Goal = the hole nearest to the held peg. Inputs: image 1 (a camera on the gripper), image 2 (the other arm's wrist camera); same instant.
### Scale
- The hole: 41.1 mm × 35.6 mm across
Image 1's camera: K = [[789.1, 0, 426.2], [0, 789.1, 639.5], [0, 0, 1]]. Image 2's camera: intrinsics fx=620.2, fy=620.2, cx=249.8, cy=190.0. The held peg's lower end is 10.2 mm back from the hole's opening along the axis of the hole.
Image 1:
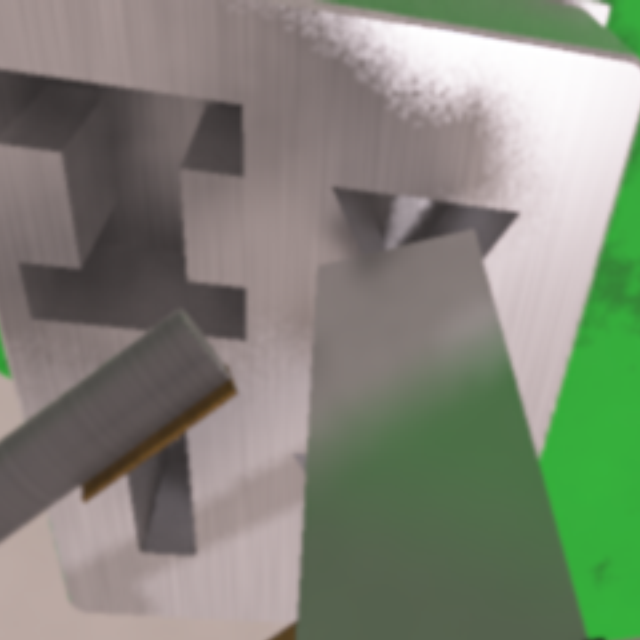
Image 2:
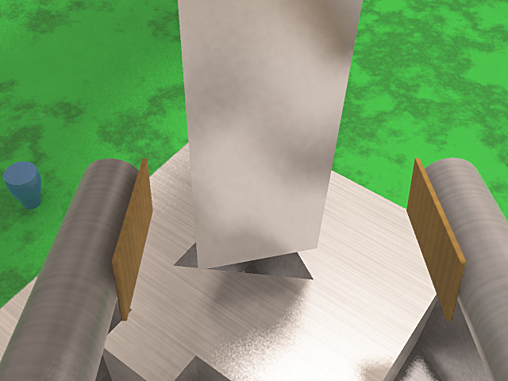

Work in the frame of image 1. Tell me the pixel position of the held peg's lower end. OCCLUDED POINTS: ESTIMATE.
[404, 290]

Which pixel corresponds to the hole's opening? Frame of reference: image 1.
[420, 256]

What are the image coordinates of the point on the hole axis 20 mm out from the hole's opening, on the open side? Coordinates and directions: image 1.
[427, 296]

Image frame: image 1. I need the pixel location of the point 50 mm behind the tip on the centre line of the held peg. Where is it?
[419, 418]

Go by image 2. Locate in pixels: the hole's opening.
[247, 239]

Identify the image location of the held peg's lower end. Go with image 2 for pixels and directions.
[250, 233]

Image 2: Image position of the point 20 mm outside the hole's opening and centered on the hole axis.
[248, 197]

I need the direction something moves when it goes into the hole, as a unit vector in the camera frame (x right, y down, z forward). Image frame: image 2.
[-0.02, 0.65, 0.76]

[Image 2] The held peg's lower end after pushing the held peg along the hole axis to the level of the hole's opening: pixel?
[249, 253]

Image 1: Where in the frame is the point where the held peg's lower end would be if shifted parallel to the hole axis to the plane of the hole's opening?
[402, 271]

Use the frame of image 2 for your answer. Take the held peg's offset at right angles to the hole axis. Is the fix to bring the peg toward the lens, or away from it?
Away from the lens, 5 mm.

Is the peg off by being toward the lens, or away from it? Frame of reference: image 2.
Toward the lens, 5 mm.

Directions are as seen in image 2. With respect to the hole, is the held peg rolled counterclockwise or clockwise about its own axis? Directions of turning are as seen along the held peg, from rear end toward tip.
counterclockwise

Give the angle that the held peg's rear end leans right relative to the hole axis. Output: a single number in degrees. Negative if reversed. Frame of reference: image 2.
0

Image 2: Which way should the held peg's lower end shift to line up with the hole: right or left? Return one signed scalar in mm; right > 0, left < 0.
-1

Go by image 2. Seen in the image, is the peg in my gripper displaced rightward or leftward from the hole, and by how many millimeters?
Rightward, 1 mm
